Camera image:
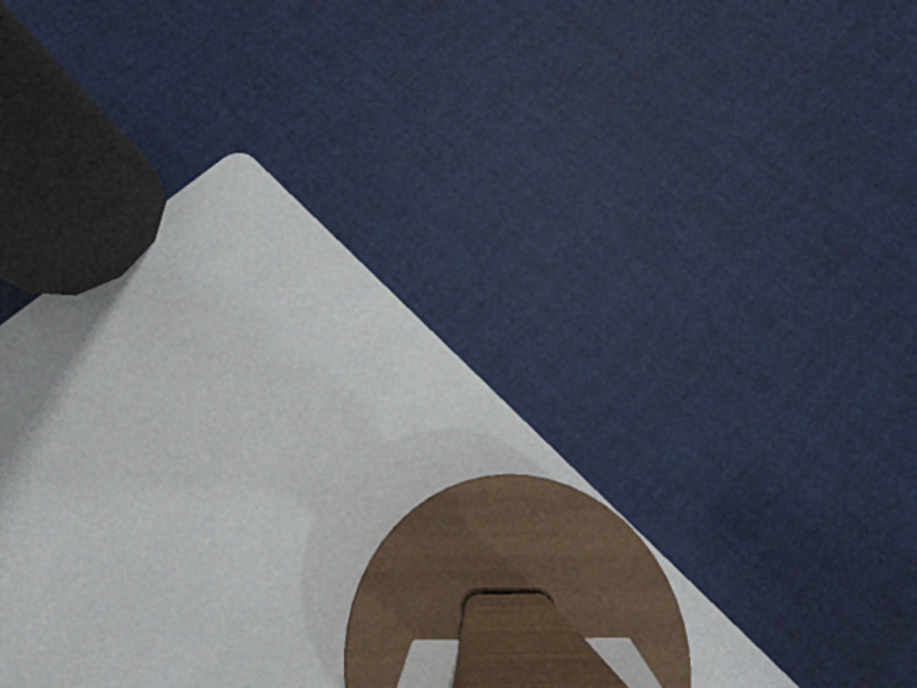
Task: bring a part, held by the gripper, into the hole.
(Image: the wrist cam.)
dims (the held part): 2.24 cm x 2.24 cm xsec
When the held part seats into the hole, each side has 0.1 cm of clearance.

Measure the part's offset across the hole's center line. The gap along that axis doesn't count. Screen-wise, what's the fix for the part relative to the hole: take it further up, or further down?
Take it further down on the screen.
